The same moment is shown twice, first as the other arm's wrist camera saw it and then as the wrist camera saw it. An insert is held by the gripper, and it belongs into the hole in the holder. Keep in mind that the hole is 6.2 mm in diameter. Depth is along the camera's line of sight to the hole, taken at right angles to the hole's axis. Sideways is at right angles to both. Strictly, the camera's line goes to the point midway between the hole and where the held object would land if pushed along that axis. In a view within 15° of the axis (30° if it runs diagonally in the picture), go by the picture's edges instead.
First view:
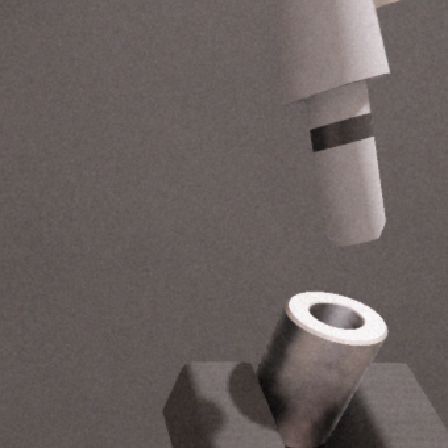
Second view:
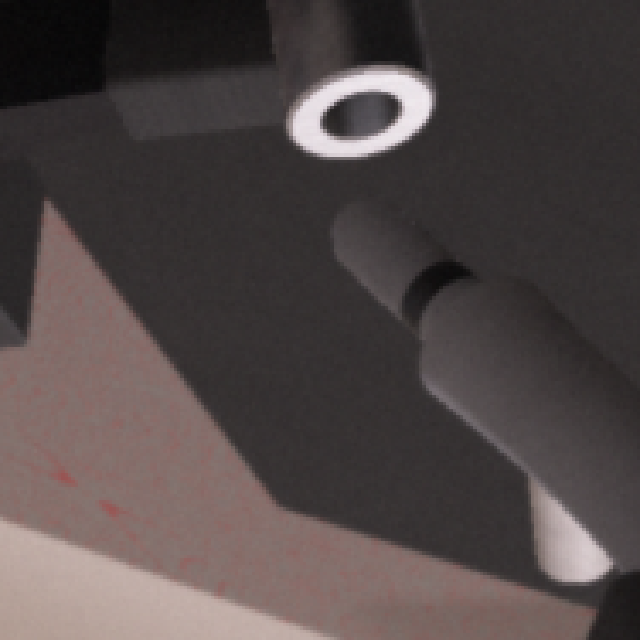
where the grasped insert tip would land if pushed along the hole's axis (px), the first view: [319, 320]
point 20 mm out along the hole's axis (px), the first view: [415, 155]
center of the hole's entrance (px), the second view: [361, 116]
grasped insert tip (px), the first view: [357, 241]
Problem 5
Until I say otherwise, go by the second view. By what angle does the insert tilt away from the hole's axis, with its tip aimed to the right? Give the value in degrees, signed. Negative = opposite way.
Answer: -25.1
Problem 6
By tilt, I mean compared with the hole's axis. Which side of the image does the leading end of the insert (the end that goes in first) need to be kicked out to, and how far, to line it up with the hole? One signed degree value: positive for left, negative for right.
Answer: -25.1°
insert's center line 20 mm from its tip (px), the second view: [510, 365]
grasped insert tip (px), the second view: [356, 223]
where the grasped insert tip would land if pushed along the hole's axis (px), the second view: [335, 101]
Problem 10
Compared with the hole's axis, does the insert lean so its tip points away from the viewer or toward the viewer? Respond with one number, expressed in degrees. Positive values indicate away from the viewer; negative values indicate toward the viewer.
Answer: 21.1
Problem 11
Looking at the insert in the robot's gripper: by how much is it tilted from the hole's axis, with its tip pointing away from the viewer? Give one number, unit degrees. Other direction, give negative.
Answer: 21.1
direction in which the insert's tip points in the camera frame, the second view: [-0.40, -0.64, 0.66]
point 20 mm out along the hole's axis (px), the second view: [401, 345]
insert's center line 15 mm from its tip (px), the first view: [336, 104]
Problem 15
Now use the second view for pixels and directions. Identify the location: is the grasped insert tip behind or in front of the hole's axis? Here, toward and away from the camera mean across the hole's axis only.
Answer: in front
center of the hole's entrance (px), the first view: [336, 314]
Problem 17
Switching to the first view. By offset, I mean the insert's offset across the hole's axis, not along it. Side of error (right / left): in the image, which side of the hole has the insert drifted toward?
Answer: Left
